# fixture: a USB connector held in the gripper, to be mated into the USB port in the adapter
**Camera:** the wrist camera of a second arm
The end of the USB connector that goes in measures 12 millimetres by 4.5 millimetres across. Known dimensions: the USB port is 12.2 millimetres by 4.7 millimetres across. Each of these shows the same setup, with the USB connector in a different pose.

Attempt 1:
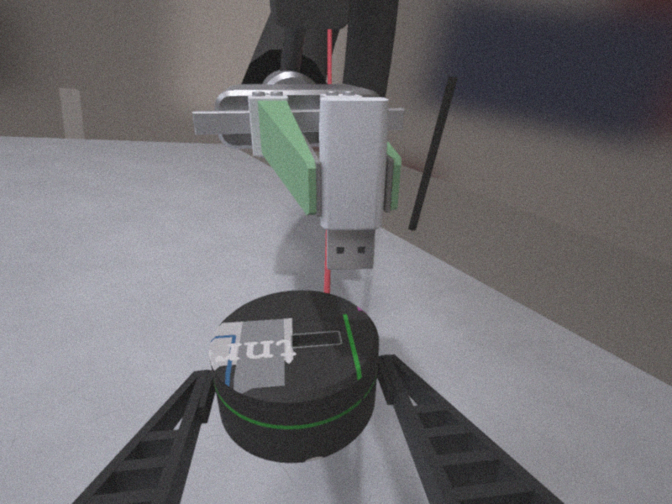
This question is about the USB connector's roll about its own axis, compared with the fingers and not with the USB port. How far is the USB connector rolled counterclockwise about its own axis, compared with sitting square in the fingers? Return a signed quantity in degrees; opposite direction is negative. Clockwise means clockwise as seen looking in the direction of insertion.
-8

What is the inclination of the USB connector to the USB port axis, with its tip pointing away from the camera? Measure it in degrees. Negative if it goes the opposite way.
0

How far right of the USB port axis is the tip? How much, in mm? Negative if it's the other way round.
+8.7

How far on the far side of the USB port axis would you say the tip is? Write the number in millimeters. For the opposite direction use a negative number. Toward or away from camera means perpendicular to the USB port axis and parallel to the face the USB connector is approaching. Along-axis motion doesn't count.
+10.3
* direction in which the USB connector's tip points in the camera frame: [0.00, 0.90, 0.44]

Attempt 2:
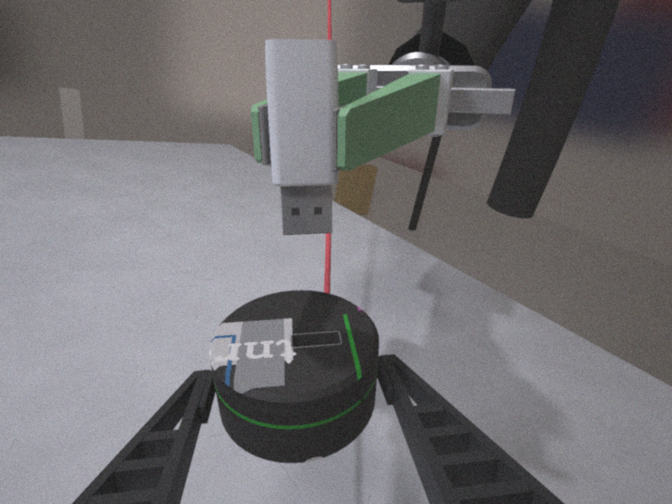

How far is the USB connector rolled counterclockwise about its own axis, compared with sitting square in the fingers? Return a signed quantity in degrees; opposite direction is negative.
+26

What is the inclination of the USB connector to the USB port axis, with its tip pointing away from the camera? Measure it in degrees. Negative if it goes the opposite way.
-7

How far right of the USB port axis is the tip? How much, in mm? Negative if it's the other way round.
-1.6

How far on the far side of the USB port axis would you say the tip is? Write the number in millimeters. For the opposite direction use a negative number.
+7.5
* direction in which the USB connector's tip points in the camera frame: [0.01, 0.94, 0.33]

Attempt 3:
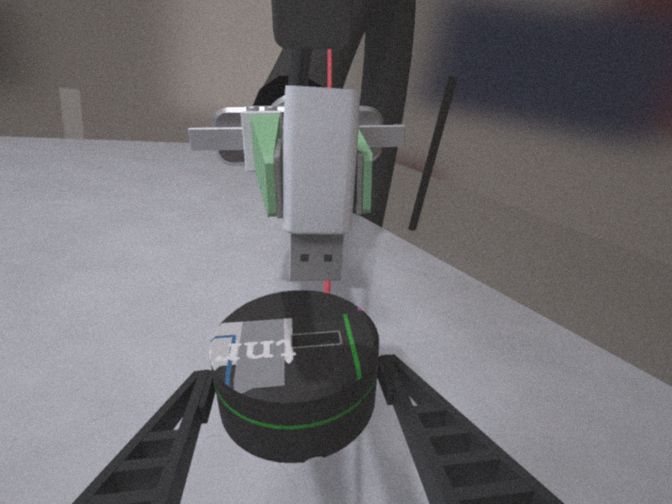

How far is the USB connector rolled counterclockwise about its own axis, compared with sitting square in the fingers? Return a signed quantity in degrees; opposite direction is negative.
0

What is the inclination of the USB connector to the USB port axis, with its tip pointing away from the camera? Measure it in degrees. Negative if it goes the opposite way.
-5

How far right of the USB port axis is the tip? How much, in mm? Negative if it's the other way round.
0.0

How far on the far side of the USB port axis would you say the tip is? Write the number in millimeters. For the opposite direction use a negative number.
-0.1
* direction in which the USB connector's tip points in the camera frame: [-0.05, 0.94, 0.35]

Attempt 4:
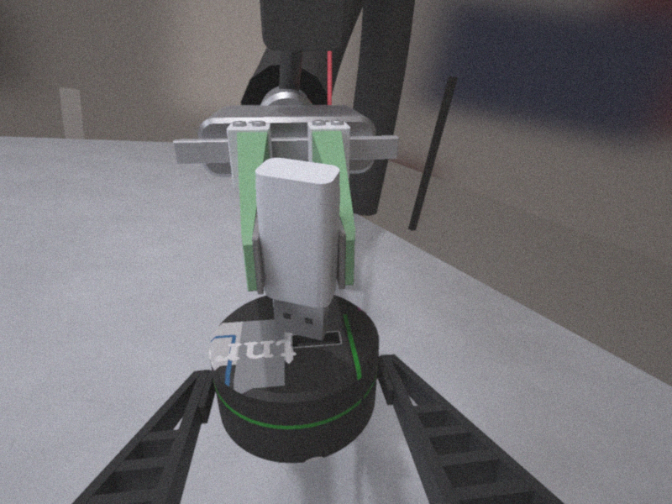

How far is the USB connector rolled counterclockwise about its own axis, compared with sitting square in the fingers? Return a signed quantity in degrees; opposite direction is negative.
-22

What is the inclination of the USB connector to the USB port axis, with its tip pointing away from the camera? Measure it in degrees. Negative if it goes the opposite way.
+9

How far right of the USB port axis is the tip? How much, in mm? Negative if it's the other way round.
-3.5

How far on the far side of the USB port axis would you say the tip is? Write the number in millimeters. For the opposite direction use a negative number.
-3.2
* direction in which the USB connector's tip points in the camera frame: [-0.03, 0.82, 0.57]

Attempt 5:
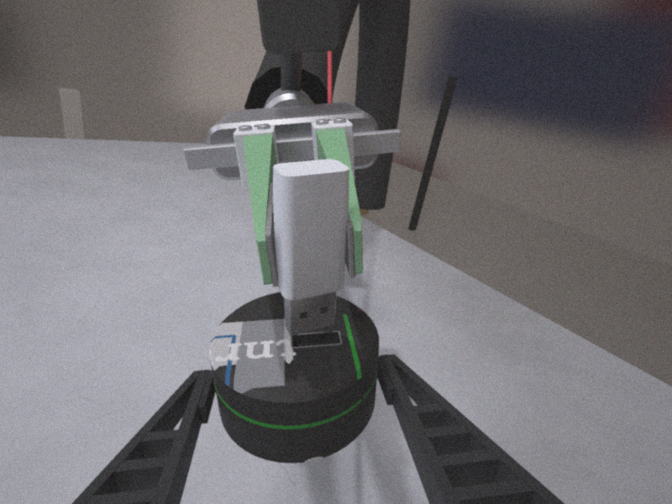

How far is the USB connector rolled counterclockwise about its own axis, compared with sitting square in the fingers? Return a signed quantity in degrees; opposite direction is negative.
+17

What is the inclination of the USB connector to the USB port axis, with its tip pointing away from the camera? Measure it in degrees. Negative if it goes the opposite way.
+3

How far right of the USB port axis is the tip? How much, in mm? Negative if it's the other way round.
-1.4

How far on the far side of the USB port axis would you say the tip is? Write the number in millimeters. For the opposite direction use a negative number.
+0.5
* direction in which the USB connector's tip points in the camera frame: [-0.04, 0.87, 0.49]

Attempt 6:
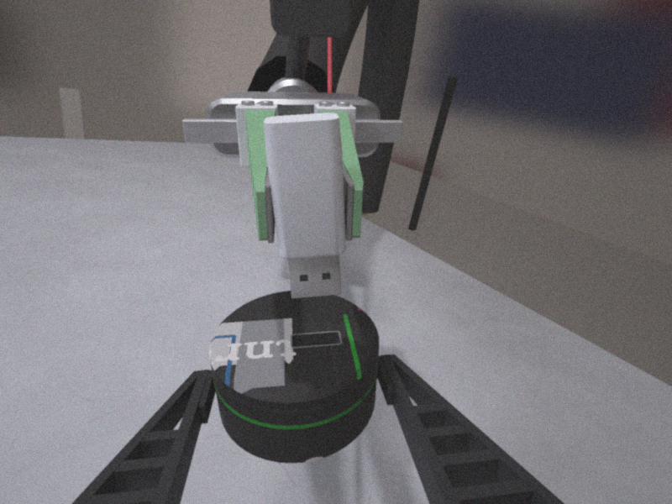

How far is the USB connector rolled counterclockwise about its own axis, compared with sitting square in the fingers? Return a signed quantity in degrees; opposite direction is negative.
-2

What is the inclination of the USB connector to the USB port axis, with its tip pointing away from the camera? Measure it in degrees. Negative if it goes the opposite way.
+2

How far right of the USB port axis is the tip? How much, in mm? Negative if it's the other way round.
+0.3

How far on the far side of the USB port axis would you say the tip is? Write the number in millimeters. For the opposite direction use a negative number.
+1.6
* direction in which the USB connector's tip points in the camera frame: [0.05, 0.88, 0.47]

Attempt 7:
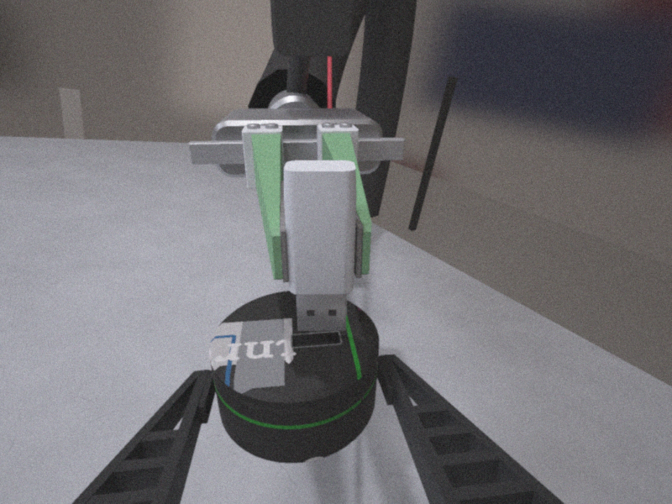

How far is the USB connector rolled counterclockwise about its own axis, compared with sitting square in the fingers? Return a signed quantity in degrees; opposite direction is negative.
-6

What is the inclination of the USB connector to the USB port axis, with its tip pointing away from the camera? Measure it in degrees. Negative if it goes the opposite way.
+1

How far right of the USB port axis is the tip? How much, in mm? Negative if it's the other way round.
+1.6

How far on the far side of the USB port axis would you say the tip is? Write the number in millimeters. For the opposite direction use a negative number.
+0.4
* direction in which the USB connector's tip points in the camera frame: [-0.01, 0.89, 0.45]
